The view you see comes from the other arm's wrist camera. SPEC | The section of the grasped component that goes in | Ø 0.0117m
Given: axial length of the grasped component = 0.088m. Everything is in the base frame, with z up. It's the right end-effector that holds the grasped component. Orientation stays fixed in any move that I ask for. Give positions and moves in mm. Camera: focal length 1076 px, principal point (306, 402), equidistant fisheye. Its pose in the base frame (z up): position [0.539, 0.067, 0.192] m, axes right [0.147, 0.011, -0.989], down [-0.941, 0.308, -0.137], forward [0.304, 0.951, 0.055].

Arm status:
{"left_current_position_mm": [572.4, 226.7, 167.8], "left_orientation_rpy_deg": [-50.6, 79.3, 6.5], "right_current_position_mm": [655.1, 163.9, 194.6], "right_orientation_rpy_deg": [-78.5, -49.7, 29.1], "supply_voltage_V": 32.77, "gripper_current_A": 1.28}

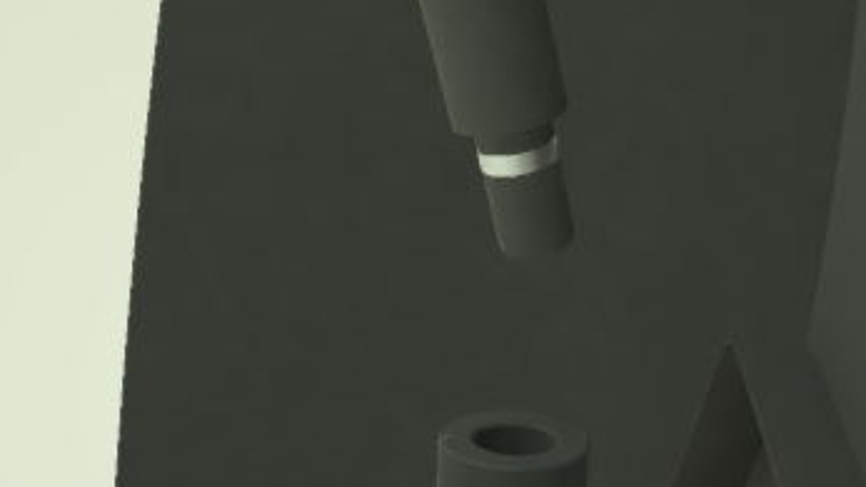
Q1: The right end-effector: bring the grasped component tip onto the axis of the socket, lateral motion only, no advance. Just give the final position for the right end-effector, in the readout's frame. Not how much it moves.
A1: [645.6, 152.9, 198.3]
